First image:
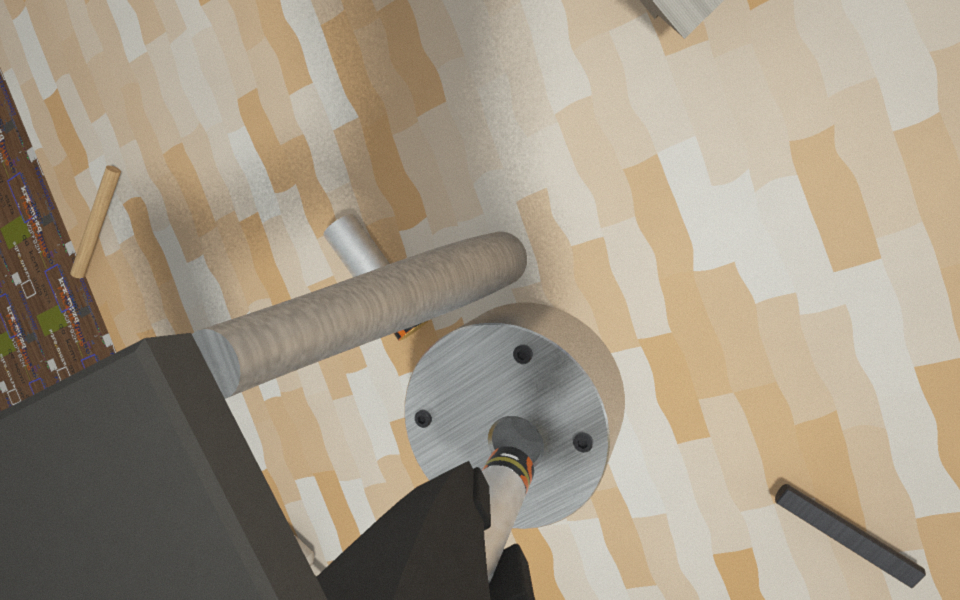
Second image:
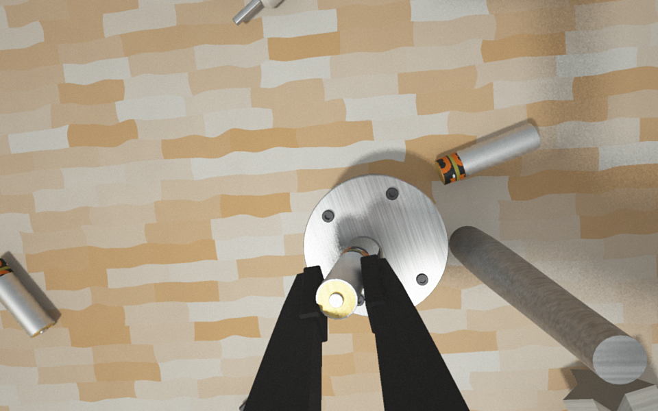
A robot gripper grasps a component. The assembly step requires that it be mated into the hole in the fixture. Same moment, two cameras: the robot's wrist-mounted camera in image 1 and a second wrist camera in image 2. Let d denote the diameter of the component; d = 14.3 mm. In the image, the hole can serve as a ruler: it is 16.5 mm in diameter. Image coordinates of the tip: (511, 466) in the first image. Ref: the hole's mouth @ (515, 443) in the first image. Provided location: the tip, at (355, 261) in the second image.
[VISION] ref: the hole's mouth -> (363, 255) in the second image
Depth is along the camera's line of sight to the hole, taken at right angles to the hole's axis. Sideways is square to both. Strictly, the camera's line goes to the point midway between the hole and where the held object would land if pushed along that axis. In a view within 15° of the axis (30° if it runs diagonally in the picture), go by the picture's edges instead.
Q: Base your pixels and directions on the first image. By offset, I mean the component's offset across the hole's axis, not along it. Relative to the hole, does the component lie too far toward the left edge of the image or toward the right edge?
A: It lies too far toward the right edge.

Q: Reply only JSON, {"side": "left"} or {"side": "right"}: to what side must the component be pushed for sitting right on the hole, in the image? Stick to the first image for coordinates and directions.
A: {"side": "left"}

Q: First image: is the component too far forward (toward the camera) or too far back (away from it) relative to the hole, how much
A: too far back, 1.6 mm

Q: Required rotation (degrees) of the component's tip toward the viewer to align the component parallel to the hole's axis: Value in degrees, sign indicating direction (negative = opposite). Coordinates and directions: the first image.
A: -2.8

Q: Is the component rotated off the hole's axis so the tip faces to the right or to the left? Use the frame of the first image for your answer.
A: left
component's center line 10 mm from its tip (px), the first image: (502, 485)
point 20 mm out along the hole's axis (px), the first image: (493, 472)
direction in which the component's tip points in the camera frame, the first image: [0.31, -0.28, 0.91]
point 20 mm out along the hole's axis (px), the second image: (362, 265)
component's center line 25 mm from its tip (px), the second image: (347, 277)
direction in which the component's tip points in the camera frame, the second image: [0.19, -0.12, 0.97]
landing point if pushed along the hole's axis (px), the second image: (356, 256)
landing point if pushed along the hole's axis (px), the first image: (520, 453)
